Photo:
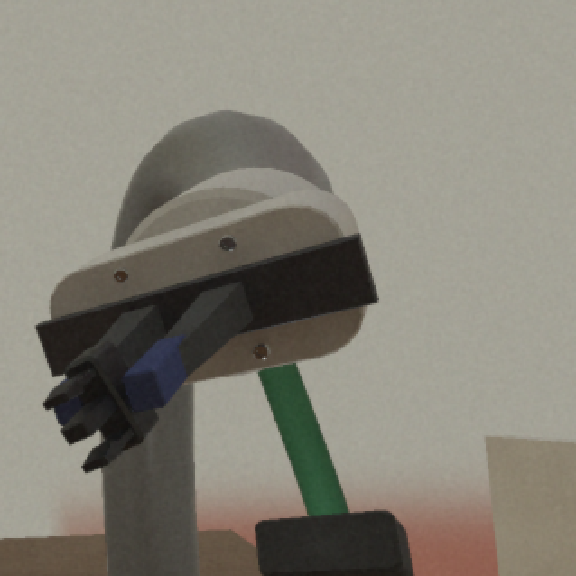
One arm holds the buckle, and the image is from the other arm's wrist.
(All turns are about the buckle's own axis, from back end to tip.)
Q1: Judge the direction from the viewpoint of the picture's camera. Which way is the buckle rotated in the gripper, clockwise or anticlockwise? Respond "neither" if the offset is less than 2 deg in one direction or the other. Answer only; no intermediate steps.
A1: Anticlockwise
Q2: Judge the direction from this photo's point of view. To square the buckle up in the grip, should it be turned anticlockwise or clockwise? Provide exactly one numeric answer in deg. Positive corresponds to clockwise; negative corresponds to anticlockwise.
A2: +14
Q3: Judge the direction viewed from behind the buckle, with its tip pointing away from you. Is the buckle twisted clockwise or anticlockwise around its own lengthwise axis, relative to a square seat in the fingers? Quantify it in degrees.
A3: Clockwise, 14 deg
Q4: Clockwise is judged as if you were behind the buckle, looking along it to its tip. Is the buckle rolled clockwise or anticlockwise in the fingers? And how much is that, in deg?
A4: Clockwise, 14 deg
